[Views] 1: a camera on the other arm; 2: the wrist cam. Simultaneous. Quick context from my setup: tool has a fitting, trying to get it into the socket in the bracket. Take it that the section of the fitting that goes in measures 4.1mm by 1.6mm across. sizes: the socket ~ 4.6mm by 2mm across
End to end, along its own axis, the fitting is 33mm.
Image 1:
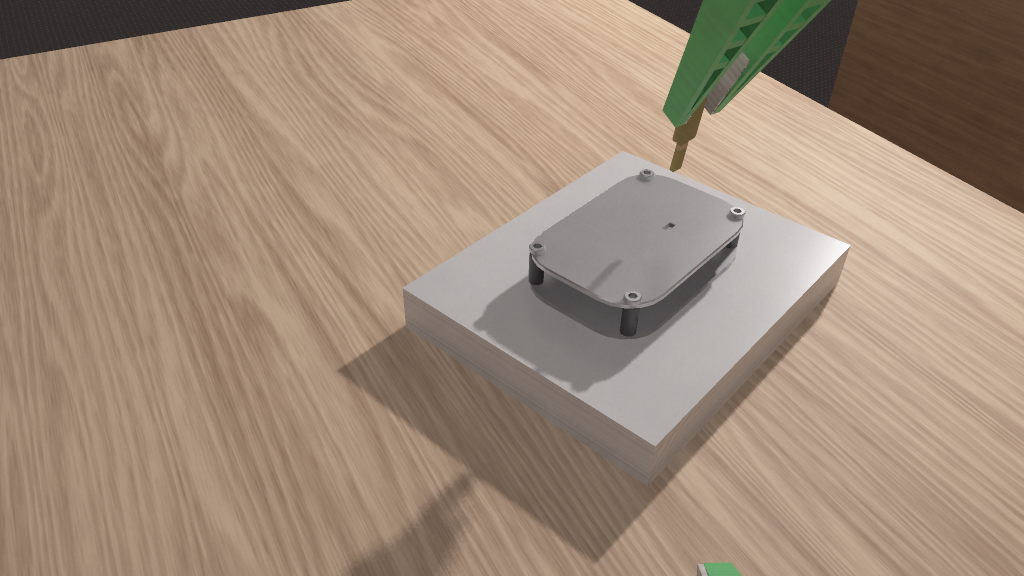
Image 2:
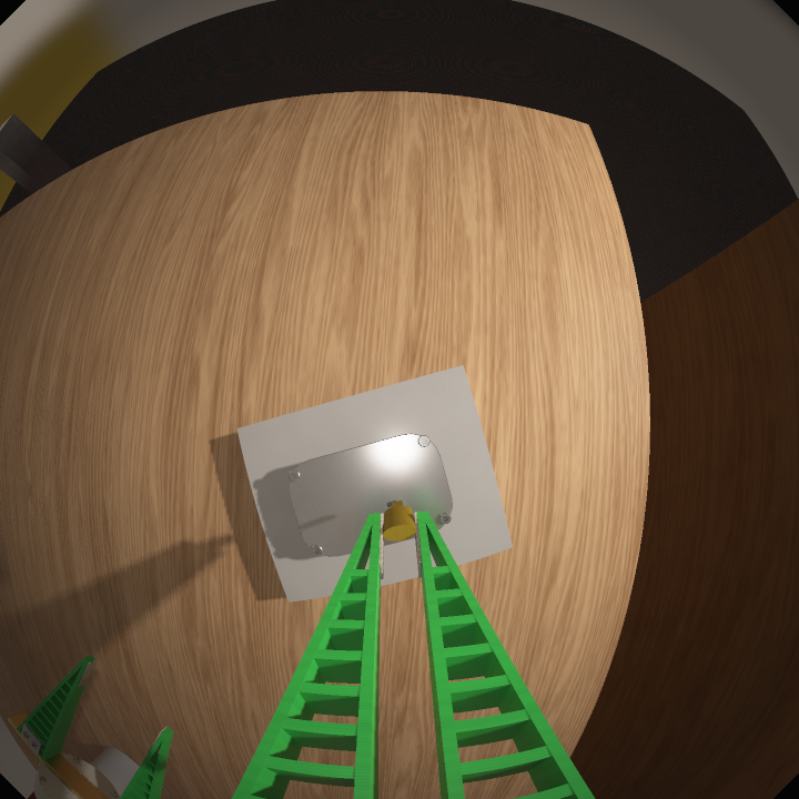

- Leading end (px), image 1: [675, 169]
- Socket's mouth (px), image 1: [668, 226]
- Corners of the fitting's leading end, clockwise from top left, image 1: [669, 170], [677, 165], [681, 168], [673, 172]
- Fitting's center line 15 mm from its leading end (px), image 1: [686, 129]
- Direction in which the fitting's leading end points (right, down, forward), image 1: [-0.10, 0.72, 0.68]
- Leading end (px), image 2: [397, 503]
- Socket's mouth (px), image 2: [391, 504]
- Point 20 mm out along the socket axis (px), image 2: [390, 513]
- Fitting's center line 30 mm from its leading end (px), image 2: [399, 530]
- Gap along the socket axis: 1.90 cm
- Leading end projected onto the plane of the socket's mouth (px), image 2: [397, 495]
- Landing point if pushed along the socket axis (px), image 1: [667, 218]
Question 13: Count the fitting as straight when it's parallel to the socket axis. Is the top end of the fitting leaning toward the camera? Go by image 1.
Yes
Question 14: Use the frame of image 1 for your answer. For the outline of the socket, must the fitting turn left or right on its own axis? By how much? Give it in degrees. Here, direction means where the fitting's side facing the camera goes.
Hard to tell from this view: probably between 0° and 29° right. A closer look or another angle would help.
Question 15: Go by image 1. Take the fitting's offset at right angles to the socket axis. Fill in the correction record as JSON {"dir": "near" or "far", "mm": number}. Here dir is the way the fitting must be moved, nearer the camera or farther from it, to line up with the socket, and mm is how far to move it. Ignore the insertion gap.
{"dir": "near", "mm": 4.8}
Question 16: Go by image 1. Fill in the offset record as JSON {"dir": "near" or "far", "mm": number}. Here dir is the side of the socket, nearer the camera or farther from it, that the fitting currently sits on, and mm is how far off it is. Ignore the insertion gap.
{"dir": "far", "mm": 4.8}
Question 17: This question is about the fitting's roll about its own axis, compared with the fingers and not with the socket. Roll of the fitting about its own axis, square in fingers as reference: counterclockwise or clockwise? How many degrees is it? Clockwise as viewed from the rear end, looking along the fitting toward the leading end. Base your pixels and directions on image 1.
Hard to tell from this view: probably between 2° counterclockwise and 31° counterclockwise. I'd look again from closer, or from another side.
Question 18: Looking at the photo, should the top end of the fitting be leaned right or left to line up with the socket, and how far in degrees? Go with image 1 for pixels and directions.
Left, 6°
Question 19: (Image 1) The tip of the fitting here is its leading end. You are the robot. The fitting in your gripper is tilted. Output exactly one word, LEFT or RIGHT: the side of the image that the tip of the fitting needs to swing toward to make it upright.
RIGHT
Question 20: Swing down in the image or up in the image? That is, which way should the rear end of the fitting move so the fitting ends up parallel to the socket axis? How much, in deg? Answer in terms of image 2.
Up, 6°
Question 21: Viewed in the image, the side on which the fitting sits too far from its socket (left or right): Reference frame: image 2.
Right
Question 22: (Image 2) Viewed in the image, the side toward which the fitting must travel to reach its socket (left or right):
Left
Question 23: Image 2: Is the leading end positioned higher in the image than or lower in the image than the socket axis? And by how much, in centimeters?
Higher, 0.40 cm
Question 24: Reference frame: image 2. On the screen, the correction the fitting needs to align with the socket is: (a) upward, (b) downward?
(b) downward
